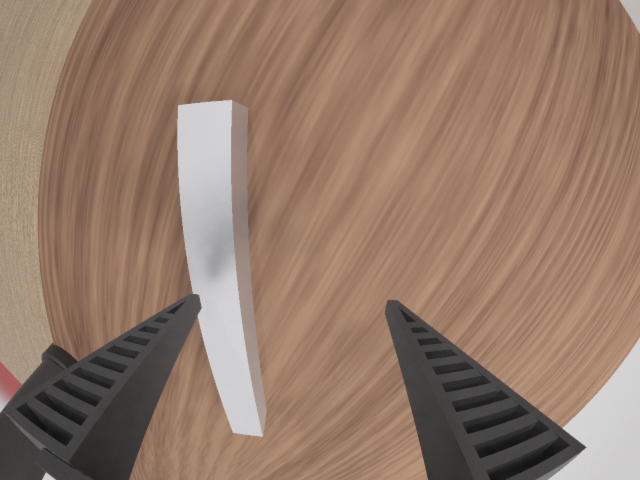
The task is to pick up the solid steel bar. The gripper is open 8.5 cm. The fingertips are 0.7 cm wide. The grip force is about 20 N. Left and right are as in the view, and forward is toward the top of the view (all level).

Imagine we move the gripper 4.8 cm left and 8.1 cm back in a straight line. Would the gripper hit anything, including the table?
No.
